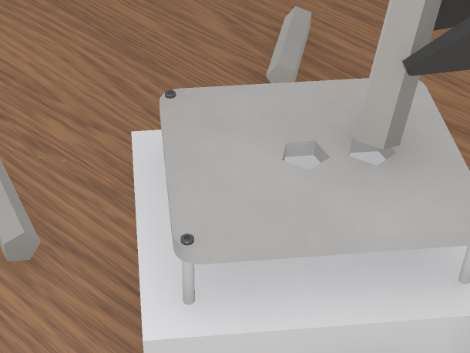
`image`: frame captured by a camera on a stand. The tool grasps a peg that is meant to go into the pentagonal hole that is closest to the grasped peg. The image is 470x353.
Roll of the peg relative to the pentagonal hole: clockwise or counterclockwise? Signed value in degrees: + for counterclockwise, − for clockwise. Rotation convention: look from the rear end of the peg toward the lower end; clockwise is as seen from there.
+2
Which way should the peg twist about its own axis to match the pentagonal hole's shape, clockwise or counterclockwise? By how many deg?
Clockwise, 2°
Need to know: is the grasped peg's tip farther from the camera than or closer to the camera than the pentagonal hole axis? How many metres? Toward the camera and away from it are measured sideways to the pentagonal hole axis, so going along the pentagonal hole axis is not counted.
Farther, 0.0011 m
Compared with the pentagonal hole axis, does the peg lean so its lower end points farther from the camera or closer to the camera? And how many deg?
Closer, 18°
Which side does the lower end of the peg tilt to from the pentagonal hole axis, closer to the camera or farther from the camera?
Closer
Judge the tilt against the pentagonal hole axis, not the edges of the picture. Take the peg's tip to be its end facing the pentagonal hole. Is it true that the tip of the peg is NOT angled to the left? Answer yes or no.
no
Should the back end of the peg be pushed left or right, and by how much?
Left, 6°
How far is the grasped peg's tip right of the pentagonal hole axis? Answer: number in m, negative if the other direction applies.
+0.0010
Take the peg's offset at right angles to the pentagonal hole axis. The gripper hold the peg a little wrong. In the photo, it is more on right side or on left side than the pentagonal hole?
Right side
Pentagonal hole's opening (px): [371, 149]
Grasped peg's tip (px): [374, 140]
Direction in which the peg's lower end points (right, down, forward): [-0.17, 0.88, 0.44]
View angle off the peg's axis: 72°
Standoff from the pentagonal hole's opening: 0.0047 m
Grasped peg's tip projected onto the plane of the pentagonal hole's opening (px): [373, 148]
